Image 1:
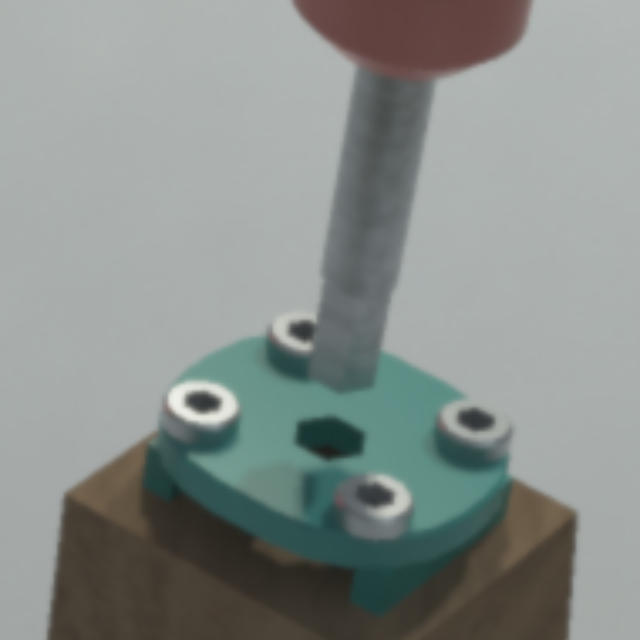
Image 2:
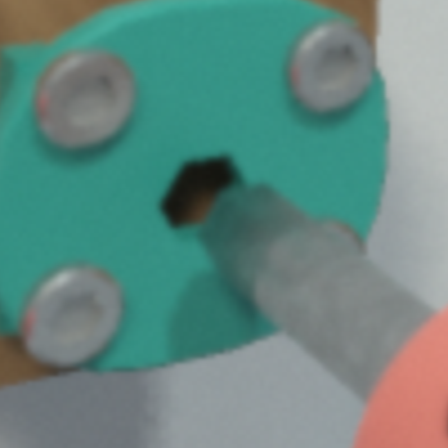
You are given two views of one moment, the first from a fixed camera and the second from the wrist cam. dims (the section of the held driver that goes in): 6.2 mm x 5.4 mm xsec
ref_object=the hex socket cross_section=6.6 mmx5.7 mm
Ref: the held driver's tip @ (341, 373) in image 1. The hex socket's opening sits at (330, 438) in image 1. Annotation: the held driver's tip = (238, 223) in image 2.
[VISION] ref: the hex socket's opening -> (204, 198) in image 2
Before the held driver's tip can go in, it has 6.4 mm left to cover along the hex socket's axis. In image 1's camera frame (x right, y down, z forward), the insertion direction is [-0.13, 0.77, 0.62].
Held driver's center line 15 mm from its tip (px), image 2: (335, 302)
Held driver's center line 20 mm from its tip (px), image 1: (378, 171)
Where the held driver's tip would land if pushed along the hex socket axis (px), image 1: (330, 438)
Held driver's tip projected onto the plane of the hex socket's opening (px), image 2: (205, 197)
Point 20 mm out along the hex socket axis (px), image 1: (365, 232)
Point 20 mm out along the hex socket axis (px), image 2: (317, 285)

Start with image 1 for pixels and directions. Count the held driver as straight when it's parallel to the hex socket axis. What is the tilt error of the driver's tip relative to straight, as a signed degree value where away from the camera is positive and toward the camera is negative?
+4°
